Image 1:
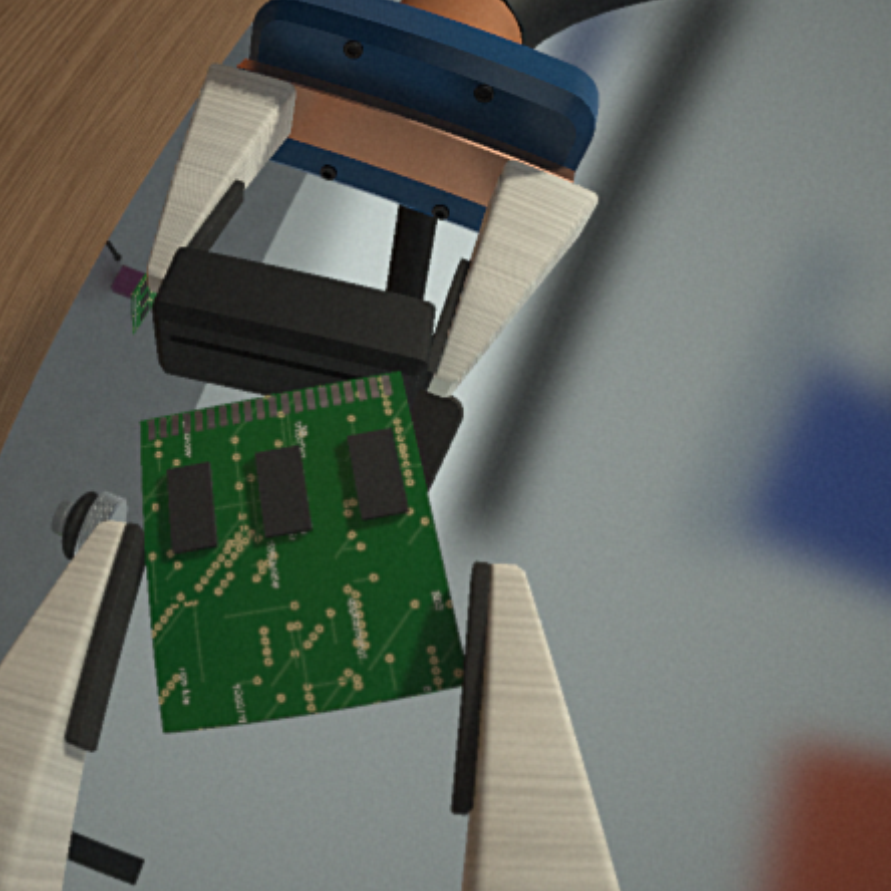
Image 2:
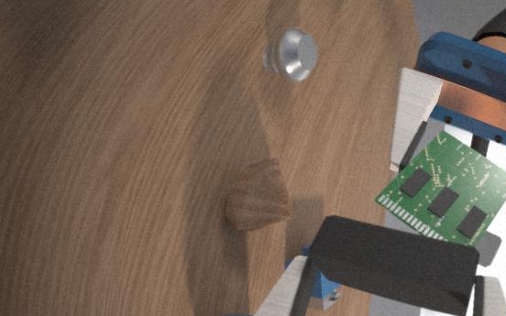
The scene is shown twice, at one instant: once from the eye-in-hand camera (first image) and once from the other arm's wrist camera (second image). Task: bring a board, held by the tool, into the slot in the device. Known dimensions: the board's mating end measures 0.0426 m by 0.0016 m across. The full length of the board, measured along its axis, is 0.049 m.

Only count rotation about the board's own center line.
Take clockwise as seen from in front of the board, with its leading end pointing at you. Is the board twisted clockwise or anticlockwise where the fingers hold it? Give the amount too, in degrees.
anticlockwise, 1 degree
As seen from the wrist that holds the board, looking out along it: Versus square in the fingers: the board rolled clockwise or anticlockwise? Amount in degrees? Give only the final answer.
clockwise, 1 degree
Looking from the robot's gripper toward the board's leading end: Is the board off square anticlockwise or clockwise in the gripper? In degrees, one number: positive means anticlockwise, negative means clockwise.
-1
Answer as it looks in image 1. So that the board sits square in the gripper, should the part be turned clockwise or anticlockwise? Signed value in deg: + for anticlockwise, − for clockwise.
1
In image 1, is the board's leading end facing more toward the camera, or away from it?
away
